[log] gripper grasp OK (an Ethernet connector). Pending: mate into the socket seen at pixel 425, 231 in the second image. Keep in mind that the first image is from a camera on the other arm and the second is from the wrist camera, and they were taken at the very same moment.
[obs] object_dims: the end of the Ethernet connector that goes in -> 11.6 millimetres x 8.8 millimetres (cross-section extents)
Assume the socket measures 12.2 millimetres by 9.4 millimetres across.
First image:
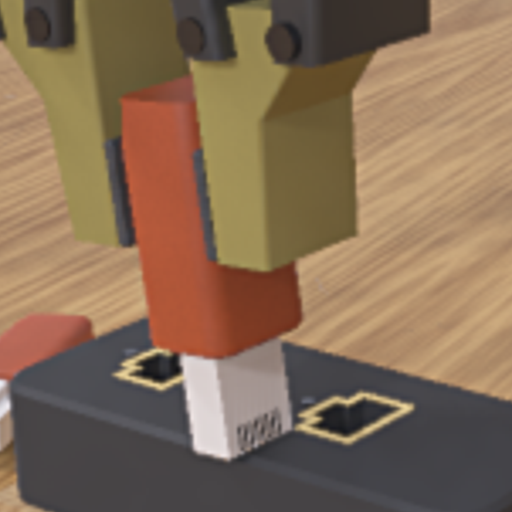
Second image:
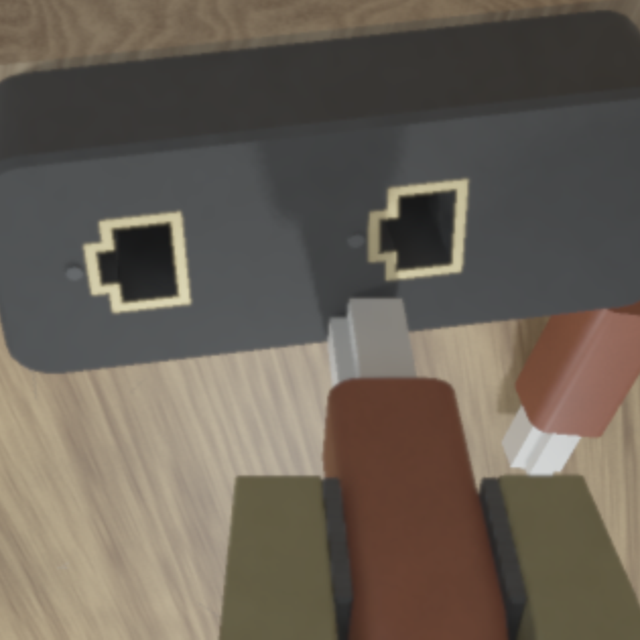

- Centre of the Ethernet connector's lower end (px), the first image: (244, 441)
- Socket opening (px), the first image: (355, 417)
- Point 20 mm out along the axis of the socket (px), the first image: (350, 281)
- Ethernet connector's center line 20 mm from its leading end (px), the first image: (224, 299)
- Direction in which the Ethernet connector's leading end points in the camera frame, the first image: [0.08, 0.96, 0.27]
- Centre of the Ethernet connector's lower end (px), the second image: (371, 330)
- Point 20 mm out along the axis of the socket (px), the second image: (472, 350)
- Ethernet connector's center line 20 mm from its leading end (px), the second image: (392, 458)
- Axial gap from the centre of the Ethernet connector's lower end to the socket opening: 1 mm
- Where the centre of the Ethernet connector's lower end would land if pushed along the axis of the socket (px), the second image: (370, 327)
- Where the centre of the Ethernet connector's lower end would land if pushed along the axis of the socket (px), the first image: (244, 445)

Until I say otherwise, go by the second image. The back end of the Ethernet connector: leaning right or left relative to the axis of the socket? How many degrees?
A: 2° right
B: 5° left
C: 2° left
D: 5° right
B

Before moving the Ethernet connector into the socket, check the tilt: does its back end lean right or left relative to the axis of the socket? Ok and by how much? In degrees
5° left

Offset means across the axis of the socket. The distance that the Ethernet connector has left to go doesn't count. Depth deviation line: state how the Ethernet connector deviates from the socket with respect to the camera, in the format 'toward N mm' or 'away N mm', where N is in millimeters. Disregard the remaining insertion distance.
away 13 mm

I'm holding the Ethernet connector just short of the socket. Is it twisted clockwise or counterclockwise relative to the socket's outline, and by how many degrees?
Clockwise, 4 degrees.

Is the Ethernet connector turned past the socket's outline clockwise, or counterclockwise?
clockwise

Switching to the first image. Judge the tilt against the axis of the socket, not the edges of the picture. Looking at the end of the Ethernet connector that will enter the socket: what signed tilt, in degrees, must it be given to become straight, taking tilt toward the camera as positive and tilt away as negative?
-3°

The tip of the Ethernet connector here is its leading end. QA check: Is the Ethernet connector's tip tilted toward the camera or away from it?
The tip is tilted 3° toward the camera.
